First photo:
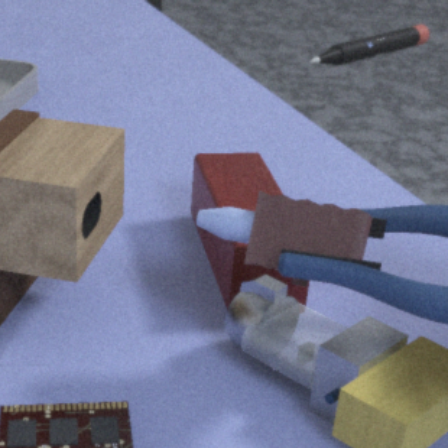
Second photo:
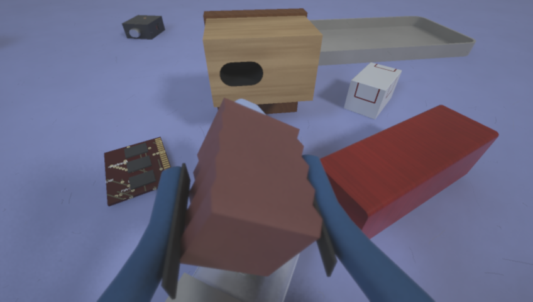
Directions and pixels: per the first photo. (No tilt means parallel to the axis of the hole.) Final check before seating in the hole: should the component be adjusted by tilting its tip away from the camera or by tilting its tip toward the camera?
It should be adjusted by tilting its tip 4° toward the camera.
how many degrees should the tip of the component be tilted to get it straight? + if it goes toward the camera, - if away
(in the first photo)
+4°
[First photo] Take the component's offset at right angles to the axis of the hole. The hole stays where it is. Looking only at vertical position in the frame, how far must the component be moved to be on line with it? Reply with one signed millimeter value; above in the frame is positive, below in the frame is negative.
-4.7 mm
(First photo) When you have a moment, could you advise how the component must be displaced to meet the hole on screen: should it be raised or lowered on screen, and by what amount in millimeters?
Lowered, 4.7 mm
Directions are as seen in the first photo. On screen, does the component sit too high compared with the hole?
Yes
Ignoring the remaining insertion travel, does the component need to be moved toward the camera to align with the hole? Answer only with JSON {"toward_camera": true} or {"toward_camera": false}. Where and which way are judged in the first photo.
{"toward_camera": false}
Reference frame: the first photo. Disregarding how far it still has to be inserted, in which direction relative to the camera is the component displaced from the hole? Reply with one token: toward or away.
toward
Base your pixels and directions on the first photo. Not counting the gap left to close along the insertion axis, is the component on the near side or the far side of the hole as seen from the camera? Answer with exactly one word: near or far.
near
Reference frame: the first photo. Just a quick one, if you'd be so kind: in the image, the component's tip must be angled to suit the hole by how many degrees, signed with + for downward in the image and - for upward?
+2°
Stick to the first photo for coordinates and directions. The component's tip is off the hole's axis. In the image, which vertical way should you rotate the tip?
Down
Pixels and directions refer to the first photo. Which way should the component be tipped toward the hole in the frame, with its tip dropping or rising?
dropping
